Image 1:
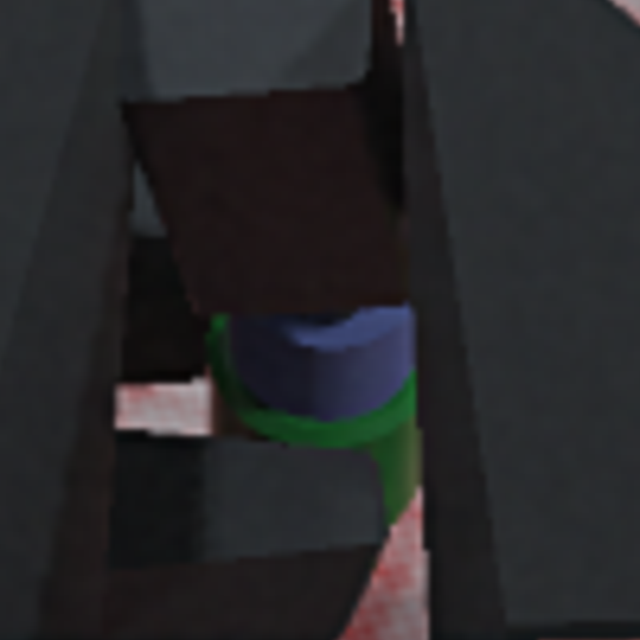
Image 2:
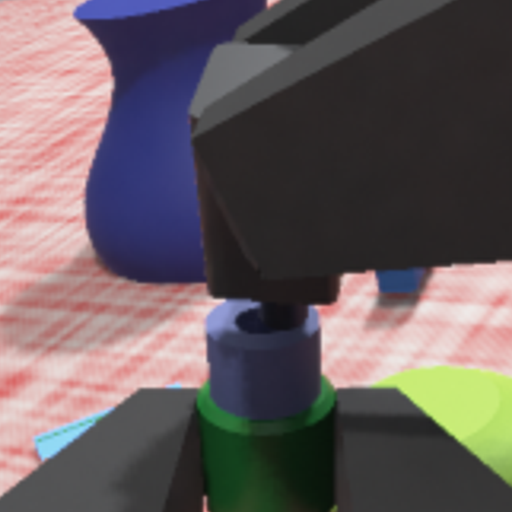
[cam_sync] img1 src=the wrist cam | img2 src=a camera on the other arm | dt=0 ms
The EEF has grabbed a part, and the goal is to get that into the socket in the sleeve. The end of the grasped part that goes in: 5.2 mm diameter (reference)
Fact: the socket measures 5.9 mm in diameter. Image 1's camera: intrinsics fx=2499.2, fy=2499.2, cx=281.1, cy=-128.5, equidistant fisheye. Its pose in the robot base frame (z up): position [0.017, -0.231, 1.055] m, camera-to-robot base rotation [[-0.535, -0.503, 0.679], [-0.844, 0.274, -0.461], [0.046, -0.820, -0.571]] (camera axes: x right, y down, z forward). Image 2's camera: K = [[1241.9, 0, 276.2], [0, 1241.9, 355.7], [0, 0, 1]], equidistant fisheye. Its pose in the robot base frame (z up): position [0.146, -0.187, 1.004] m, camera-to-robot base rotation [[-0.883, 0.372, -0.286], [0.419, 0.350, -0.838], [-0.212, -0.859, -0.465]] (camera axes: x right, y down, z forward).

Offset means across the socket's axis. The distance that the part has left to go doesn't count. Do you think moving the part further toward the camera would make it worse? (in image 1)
Yes
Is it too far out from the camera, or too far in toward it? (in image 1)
Too far in toward the camera, 2.3 mm.
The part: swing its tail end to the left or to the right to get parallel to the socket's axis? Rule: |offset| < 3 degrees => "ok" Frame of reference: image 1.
right
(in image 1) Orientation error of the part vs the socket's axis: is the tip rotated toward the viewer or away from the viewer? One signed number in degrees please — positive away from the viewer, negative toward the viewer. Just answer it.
1
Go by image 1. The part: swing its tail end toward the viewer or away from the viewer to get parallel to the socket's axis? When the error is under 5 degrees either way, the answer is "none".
none
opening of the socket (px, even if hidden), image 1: [328, 268]
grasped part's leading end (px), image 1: [330, 292]
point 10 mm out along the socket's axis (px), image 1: [334, 170]
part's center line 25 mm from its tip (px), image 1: [255, 35]
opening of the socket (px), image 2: [262, 320]
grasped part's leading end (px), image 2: [284, 315]
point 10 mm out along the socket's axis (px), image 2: [258, 233]
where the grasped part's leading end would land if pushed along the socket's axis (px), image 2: [284, 320]
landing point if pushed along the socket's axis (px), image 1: [329, 298]
